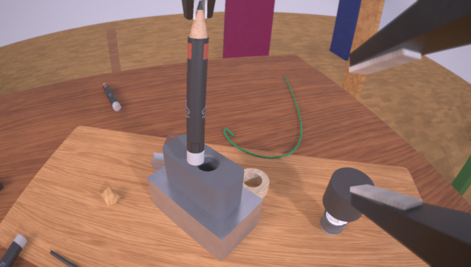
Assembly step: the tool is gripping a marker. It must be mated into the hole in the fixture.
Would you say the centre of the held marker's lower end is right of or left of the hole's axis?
Left
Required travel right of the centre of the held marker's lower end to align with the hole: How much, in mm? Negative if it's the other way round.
10.9
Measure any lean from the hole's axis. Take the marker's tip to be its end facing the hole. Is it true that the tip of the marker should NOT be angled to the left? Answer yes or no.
yes
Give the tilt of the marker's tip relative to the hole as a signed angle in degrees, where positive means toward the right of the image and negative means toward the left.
-2°
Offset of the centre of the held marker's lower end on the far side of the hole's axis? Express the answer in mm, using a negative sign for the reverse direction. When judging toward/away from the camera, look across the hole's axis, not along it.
-9.2
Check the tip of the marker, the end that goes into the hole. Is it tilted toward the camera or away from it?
Toward the camera
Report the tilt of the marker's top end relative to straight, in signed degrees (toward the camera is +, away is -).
-7°
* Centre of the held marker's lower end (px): (195,161)
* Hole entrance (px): (207,162)
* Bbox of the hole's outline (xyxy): [197, 155, 218, 170]
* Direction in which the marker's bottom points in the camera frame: [-0.09, 0.86, 0.50]
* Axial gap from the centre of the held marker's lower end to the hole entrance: 11.1 mm
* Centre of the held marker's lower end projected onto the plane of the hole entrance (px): (196,170)
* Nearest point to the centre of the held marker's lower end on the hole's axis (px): (207,153)
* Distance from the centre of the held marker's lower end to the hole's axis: 14.3 mm
